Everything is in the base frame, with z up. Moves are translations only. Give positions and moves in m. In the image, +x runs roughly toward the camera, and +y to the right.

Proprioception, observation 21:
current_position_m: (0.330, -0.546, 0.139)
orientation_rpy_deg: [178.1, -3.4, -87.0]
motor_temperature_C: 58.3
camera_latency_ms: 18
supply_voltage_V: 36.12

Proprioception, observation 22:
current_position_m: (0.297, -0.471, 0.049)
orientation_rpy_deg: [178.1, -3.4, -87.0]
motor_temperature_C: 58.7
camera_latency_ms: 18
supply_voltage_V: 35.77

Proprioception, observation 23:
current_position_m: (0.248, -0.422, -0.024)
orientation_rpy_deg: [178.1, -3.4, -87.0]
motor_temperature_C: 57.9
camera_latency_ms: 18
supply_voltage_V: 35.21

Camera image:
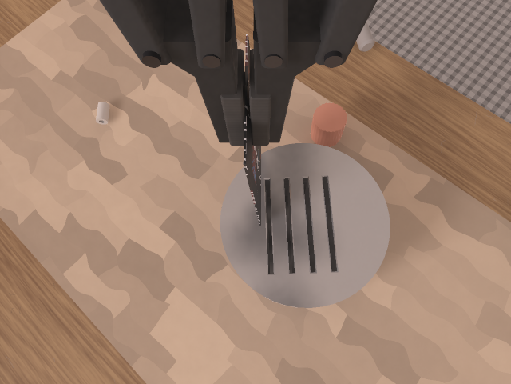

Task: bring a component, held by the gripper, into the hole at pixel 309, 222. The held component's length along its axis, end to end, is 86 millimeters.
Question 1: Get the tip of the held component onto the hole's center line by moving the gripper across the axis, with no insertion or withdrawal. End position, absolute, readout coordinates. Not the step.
(0.271, -0.393, -0.024)
